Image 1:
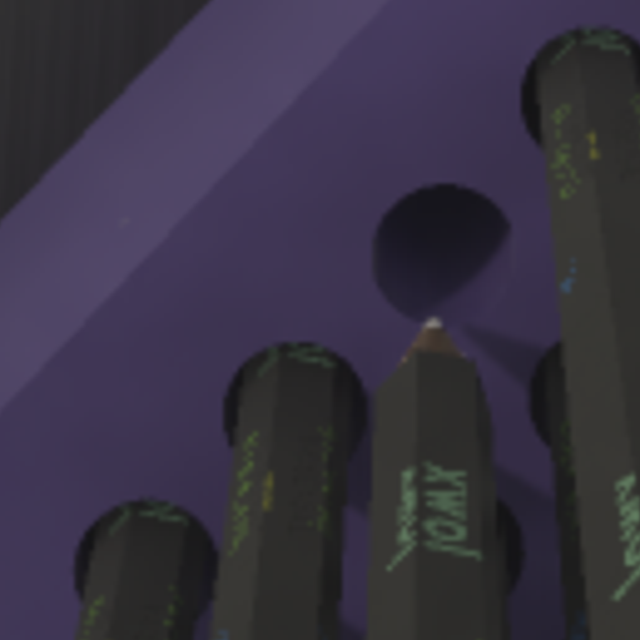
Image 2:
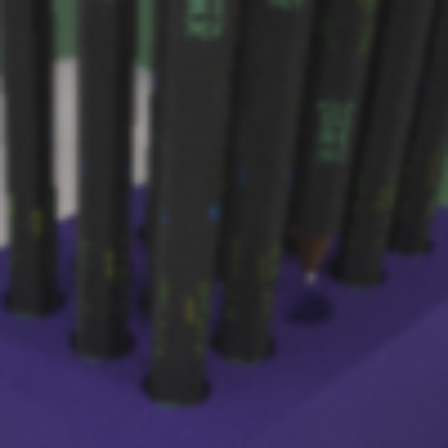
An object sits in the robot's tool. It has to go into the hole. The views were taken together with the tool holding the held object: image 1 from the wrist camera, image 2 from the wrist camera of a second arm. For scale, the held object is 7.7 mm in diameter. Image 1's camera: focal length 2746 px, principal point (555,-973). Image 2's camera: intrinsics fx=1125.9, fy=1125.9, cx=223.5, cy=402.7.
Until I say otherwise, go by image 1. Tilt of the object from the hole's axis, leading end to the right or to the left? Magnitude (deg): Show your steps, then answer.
Leading end at (433,324)
20 mm back along its center line: (433,490)
If it were straight, that would be at (433,490)
The difference has a component of 0.0 px to the left
At about 16.48 px/mm, that's 0.0 / 16.48 = 0.0 mm
Its tail end leans asin(0.0 / 20) = 0° that way
=> 0°

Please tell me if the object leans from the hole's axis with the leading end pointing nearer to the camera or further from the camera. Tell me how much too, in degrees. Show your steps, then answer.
If it were straight, the object would be seen about 27° from end-on
It's seen about 27° from end-on
Its tail end leans 27 - 27 = 0°
=> 0°

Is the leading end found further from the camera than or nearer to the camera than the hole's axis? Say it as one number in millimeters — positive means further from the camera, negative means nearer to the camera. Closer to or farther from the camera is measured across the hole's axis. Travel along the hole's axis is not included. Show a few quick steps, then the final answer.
Image 1: leading end at (433,324), hole at (443,255)
Image 2: leading end at (306,283), hole at (302,306)
Let g be the gap along the axis, d the offset away from image 1's camera, and s the offset to the right in image 1
s ≈ -0.8 mm
In image 1 it looks 4.2 mm out along the axis: 0.44 g + 0.9 d = 4.2
In image 2 it looks 3.7 mm out along the axis: 0.84 g + 0.54 d - 0.11 s = 3.7
Solving: g = 1.9 mm, d = 3.7 mm
=> 3.7
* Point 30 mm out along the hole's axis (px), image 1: (446,505)
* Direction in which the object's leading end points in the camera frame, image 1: [-0.05, -0.04, 1.00]
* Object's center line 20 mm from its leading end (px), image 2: (323,170)
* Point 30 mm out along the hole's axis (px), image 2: (329,130)
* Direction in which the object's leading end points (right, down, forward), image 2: [-0.08, 0.78, 0.63]
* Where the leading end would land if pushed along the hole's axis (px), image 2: (305,293)
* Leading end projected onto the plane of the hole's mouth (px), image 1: (433,309)
